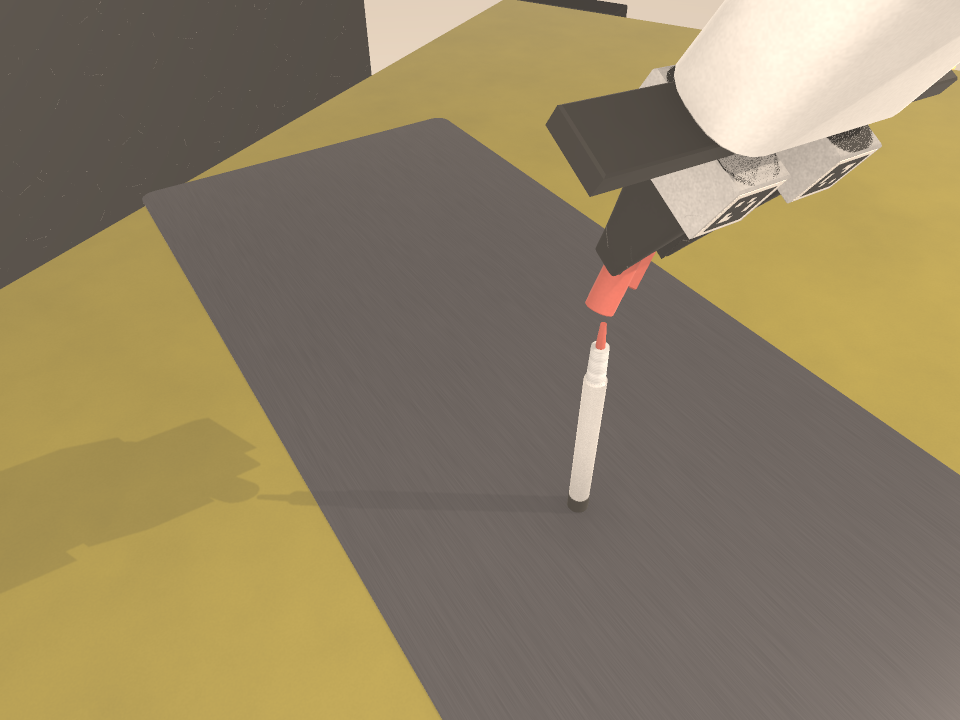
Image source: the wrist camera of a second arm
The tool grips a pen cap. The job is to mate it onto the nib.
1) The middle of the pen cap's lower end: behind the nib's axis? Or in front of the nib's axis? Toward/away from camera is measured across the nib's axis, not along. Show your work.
Lower end at (598, 309), nib at (603, 323)
Gap along the axis ≈ 4.1 mm
Pushed straight on, it lands at (597, 320)
Its miss has a component of 2.9 px away from the viewer
Scale that way ≈ 2.12 px/mm
Offset = 2.9 / 2.12 = 1.4 mm
Answer: Behind

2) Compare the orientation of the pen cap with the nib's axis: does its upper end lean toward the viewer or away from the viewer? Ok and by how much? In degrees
Away, 22°

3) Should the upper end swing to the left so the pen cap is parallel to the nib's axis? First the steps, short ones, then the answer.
Lower end at (598, 309)
10 mm back along its center line: (614, 279)
If it were straight, that would be at (602, 281)
The difference has a component of 11.0 px to the right
At about 3.55 px/mm, that's 11.0 / 3.55 = 3.1 mm
Its upper end leans asin(3.1 / 10) = 18° that way, so its lower end points to the left
Answer: Yes

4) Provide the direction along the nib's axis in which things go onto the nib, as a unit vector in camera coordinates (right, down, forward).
[-0.01, 0.74, 0.67]

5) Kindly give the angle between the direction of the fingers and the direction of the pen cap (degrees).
38°

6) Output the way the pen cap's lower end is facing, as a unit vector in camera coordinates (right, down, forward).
[-0.38, 0.84, 0.38]

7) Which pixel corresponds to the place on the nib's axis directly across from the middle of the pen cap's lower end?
(605, 313)

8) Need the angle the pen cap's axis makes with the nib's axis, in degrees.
28°
